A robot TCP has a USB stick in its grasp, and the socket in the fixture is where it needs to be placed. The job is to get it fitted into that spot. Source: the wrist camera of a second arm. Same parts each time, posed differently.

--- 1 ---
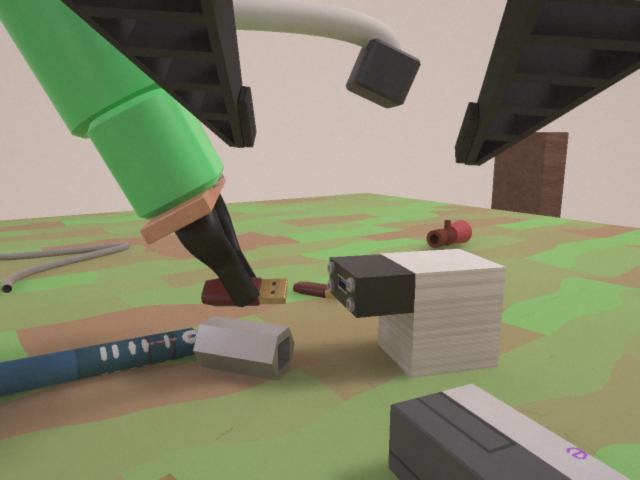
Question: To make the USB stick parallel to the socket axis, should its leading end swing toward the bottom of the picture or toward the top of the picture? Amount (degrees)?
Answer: Up, 4 degrees
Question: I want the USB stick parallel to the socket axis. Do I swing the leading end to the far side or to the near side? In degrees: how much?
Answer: Far side, 20 degrees
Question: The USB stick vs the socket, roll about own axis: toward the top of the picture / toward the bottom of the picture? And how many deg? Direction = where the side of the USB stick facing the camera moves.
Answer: Down, 31 degrees
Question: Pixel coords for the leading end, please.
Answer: [286, 291]
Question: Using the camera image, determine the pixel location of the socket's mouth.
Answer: [342, 283]
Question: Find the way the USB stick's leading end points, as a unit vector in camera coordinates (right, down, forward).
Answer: [1.00, -0.02, -0.08]
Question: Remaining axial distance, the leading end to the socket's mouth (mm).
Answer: 28 mm

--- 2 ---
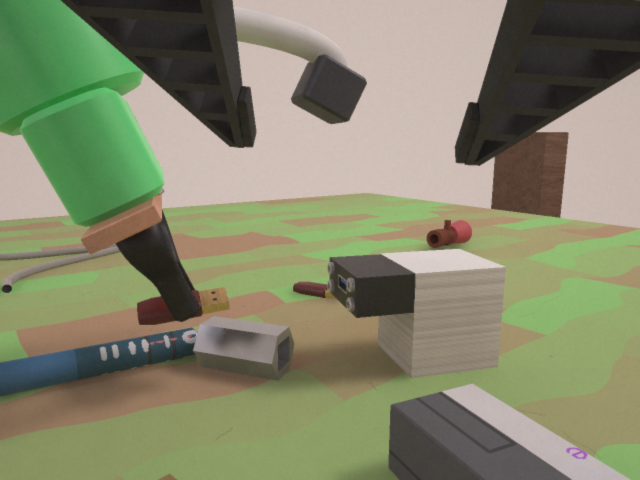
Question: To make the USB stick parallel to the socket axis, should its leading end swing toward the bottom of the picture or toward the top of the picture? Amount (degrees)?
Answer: Down, 6 degrees
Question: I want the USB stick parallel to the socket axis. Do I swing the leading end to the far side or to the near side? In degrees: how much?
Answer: Far side, 1 degree
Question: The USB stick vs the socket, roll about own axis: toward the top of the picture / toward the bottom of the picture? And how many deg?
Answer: Down, 17 degrees
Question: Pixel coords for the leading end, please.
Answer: [227, 297]
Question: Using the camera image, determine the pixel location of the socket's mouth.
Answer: [342, 283]
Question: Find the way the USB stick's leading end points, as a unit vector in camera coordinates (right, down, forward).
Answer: [0.95, -0.15, 0.26]
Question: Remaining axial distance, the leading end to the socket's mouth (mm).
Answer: 54 mm

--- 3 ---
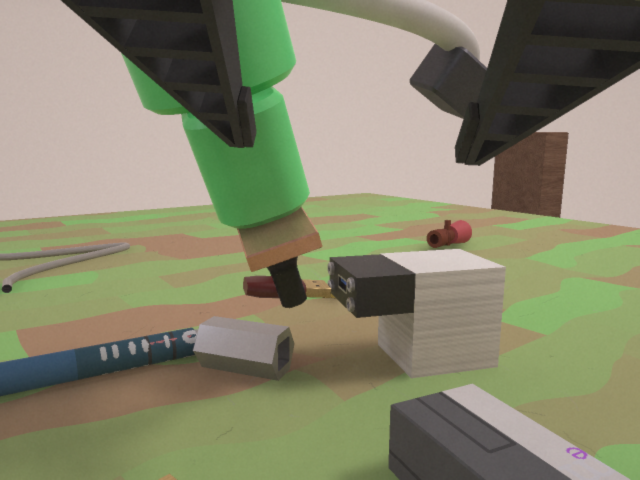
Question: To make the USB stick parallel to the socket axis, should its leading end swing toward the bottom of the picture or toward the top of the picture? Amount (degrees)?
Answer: Up, 6 degrees
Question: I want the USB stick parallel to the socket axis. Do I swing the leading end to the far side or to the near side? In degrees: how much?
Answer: Near side, 3 degrees
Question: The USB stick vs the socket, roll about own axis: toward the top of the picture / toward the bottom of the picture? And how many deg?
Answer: Down, 4 degrees
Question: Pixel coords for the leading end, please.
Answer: [327, 288]
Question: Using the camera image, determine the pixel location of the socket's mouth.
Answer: [342, 283]
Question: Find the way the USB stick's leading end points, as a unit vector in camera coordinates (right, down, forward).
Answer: [0.95, 0.06, 0.30]
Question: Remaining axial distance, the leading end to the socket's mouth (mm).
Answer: 9 mm

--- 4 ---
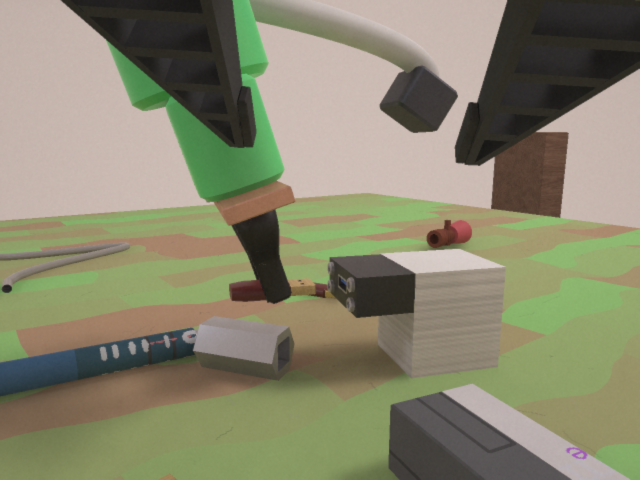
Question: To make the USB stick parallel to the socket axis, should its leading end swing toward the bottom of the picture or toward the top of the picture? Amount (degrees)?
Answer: 0 degrees
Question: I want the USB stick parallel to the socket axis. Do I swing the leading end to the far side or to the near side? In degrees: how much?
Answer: 0 degrees
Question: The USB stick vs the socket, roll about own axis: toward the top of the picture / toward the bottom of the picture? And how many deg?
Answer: 0 degrees
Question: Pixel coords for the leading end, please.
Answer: [312, 286]
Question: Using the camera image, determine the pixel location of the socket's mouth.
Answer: [342, 283]
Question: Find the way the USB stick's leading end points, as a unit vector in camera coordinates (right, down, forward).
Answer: [0.96, -0.05, 0.27]
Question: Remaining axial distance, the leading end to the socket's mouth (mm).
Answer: 15 mm

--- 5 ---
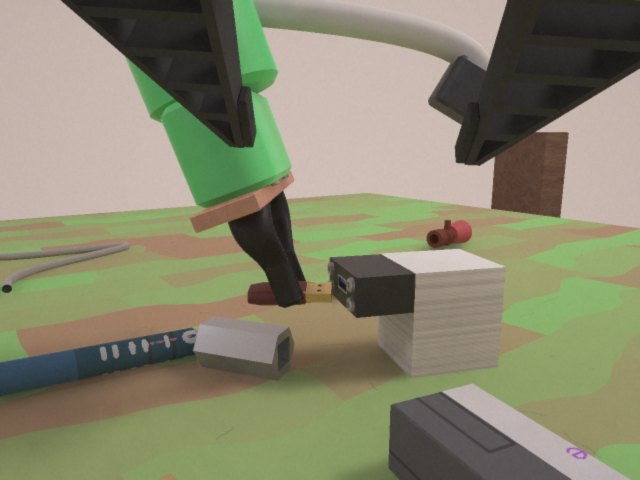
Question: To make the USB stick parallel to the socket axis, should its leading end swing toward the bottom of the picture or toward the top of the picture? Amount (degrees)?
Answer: Up, 3 degrees
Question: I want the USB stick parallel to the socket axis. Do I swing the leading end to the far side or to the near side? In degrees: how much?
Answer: Far side, 19 degrees
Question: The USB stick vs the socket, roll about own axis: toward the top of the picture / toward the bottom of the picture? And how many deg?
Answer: Down, 10 degrees
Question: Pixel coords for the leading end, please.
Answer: [332, 292]
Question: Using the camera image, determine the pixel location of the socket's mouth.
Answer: [342, 283]
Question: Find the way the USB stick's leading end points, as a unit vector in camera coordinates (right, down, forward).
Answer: [1.00, -0.03, -0.06]
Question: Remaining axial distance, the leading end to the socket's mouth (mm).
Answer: 7 mm
